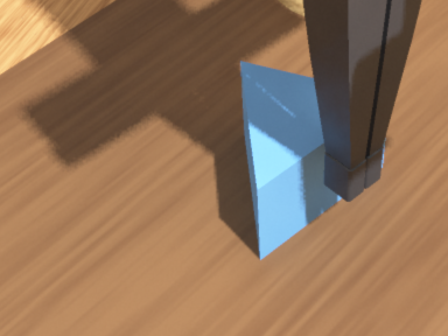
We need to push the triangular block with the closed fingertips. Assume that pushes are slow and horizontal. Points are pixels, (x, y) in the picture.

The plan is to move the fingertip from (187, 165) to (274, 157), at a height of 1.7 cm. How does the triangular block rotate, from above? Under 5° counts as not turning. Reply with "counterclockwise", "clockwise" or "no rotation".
no rotation

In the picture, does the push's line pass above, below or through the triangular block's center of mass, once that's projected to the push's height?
Through it

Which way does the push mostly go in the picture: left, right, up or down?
right
